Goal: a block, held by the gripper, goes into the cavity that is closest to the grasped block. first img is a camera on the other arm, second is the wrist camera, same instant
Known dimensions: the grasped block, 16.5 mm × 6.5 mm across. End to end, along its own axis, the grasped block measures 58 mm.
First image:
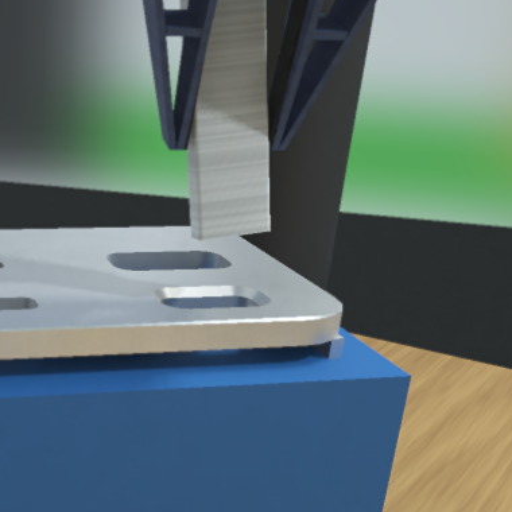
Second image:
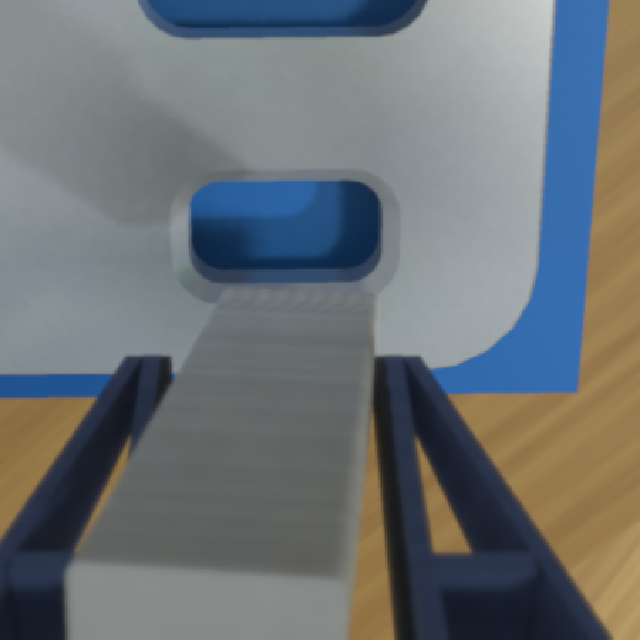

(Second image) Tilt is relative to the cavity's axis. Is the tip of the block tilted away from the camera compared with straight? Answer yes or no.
yes
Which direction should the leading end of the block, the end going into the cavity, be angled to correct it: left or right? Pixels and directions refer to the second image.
left
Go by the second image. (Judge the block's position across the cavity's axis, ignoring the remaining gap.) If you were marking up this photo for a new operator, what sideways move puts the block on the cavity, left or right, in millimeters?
Left, 1.3 mm
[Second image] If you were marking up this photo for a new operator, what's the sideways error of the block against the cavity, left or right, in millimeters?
Right, 1.3 mm
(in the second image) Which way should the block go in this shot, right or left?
It should go left.
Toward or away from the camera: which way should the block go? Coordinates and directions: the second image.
Toward the camera
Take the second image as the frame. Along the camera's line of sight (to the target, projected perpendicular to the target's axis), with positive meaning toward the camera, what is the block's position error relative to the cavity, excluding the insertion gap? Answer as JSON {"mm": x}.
{"mm": -3.6}
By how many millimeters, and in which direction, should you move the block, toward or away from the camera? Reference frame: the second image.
3.6 mm toward the camera
